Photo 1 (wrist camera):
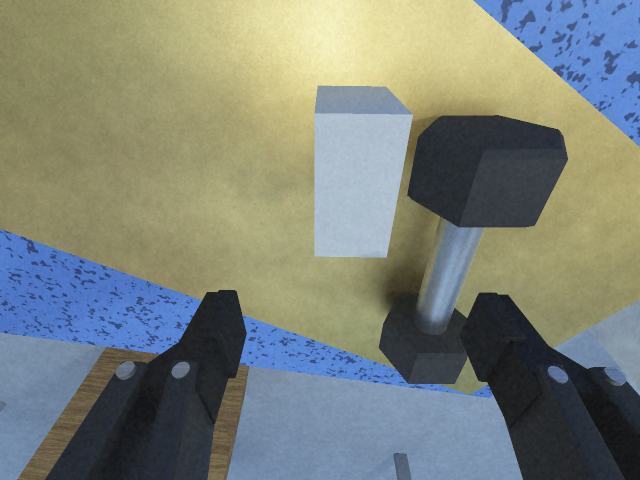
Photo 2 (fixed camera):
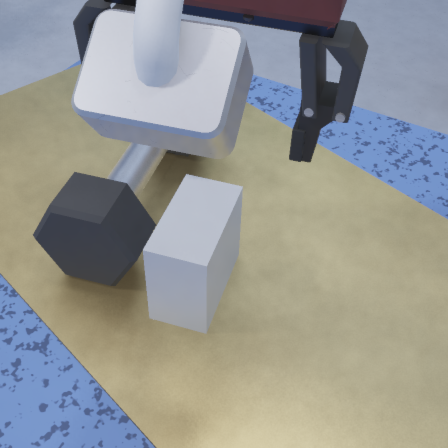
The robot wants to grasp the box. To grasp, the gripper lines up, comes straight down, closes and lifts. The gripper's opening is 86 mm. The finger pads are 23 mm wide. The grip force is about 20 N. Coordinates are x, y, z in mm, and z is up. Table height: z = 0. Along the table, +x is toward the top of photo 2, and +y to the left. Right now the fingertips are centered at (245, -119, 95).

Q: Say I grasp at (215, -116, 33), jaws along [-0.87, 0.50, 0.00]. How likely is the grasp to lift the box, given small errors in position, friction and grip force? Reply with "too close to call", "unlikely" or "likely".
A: likely
